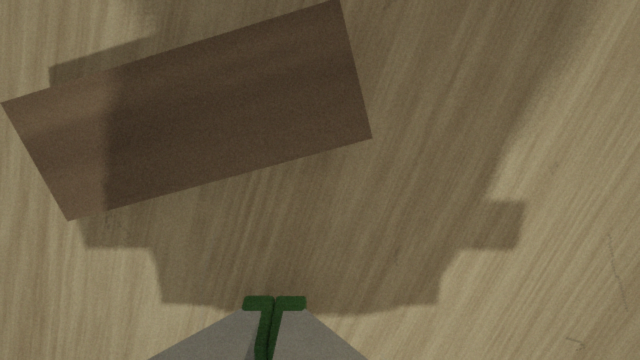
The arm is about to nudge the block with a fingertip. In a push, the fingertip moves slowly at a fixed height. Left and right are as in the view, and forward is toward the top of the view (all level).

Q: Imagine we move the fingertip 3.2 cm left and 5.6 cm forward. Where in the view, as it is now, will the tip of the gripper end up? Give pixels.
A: (91, 72)

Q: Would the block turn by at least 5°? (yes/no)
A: yes
